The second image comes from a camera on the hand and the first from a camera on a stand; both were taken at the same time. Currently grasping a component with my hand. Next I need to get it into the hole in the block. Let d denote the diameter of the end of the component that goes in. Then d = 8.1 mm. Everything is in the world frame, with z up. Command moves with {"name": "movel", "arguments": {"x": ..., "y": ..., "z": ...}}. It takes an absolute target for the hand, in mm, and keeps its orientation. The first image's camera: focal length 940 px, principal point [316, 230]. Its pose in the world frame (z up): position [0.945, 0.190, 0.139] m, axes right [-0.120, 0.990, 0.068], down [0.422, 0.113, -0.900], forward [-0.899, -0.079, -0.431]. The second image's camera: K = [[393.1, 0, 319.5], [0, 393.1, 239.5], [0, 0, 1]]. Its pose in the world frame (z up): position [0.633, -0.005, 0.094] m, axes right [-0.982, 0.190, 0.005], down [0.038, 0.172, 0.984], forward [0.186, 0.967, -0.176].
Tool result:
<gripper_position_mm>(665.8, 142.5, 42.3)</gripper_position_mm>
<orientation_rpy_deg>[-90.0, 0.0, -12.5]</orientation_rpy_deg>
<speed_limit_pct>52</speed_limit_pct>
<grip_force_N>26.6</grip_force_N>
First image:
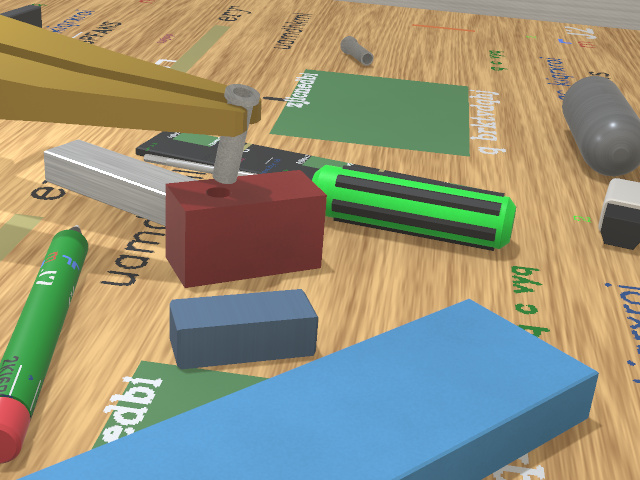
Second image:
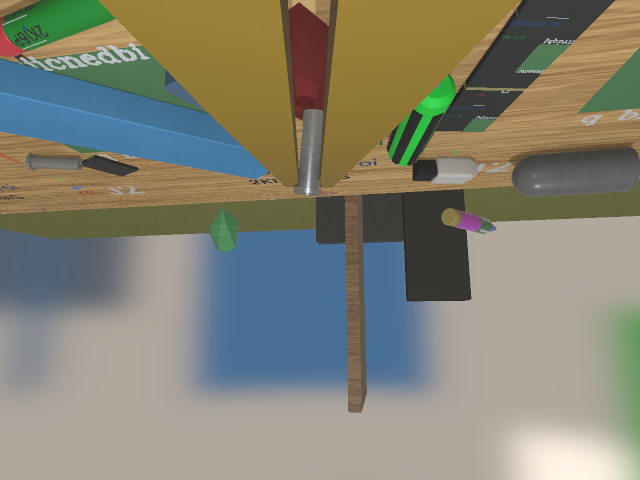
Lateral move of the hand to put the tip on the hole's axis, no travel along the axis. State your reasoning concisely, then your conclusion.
Now at (665.8, 142.5, 42.3)
Move by (3.6, -1.1, 0.0)
x: 665.8 + 3.6 = 669.4
y: 142.5 - 1.1 = 141.4
z: 42.3 + 0.0 = 42.3
Answer: {"name": "movel", "arguments": {"x": 669.4, "y": 141.4, "z": 42.3}}
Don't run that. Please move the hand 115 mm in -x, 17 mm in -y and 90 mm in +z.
{"name": "movel", "arguments": {"x": 550.8, "y": 125.5, "z": 132.3}}
